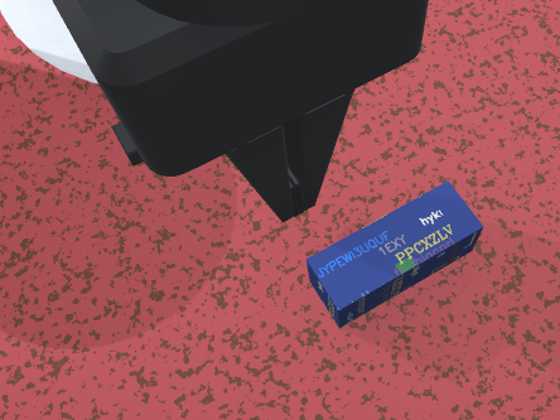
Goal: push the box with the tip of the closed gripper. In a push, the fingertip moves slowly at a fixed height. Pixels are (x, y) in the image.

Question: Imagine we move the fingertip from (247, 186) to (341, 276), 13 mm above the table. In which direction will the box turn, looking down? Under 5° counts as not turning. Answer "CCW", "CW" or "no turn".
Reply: CCW
